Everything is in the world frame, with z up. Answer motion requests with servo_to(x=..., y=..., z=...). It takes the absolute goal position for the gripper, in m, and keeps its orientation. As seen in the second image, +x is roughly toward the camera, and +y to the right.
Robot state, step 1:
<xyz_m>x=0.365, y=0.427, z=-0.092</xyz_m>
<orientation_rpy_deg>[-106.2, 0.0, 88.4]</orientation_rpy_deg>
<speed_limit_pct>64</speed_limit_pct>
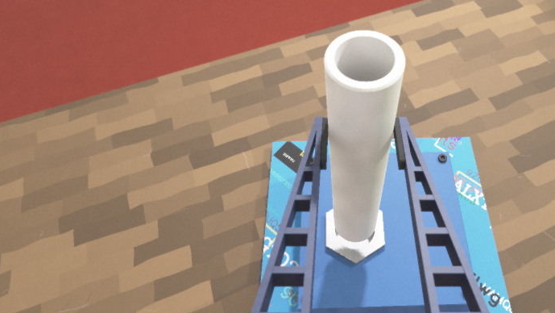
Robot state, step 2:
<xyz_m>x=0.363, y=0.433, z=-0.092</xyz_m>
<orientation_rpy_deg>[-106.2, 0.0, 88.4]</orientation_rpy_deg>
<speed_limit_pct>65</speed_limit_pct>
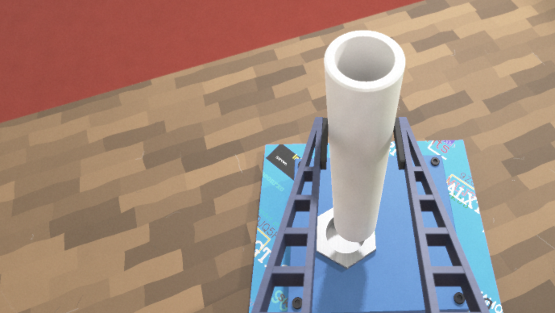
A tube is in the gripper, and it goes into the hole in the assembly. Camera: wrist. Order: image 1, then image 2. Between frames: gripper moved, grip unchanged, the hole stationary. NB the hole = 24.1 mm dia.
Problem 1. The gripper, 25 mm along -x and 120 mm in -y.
servo_to(x=0.338, y=0.313, z=-0.092)
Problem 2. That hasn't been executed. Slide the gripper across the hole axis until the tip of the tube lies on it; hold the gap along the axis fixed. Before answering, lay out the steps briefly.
Now at x=0.363, y=0.433, z=-0.092
Move by x=-0.001, y=-0.005, z=0.000
x: 0.363 - 0.001 = 0.362
y: 0.433 - 0.005 = 0.428
z: -0.092 + 0.000 = -0.092
Answer: servo_to(x=0.362, y=0.428, z=-0.092)
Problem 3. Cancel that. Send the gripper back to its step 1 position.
servo_to(x=0.365, y=0.427, z=-0.092)
